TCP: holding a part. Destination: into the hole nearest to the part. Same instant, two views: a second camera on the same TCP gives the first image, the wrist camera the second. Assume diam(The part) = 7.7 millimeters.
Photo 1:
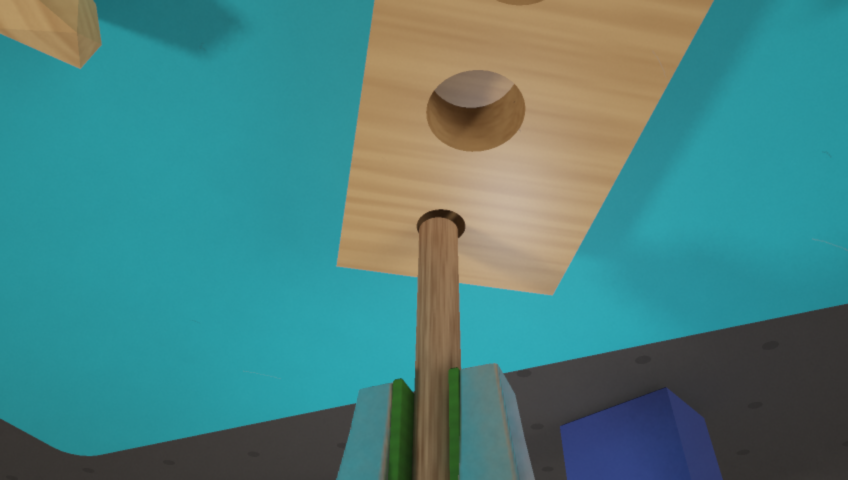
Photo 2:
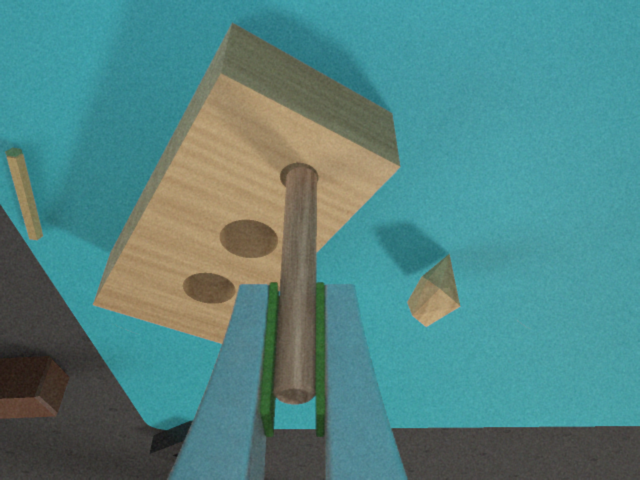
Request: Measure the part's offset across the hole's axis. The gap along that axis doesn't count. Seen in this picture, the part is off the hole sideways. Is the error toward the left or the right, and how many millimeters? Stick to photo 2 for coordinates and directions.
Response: Toward the right, 0.7 mm
